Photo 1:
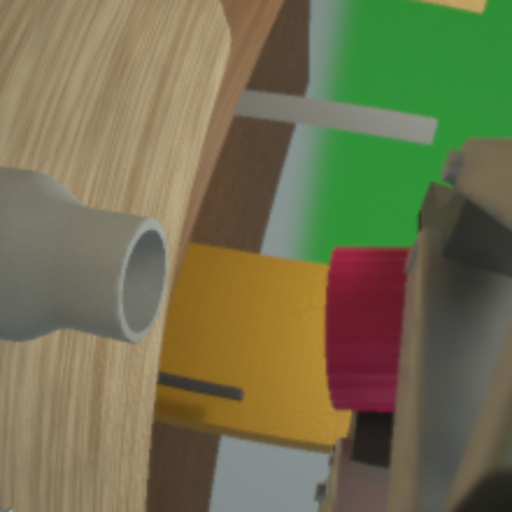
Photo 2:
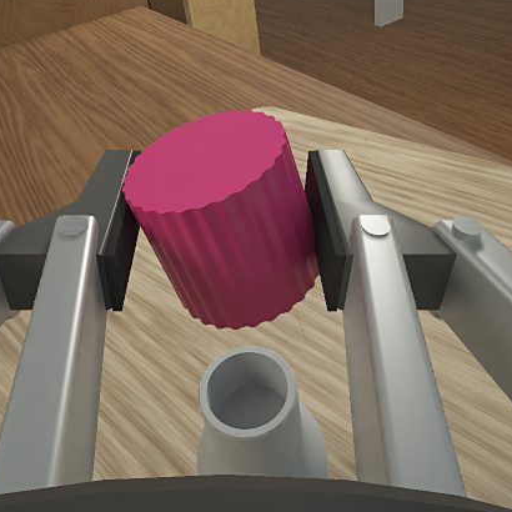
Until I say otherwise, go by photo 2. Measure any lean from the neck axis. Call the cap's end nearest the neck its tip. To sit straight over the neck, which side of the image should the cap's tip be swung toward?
Left

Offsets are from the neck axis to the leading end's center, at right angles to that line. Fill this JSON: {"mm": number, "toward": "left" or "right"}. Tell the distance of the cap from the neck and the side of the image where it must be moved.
{"mm": 5.9, "toward": "left"}

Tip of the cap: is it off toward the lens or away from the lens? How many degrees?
Toward the lens, 2.0°

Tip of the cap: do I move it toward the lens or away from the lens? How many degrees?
Away from the lens, 2.0°

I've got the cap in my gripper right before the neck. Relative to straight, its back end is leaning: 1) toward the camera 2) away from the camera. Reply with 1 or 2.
2

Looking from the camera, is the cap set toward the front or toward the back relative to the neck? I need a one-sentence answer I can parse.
It is set toward the back.

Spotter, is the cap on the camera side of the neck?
No
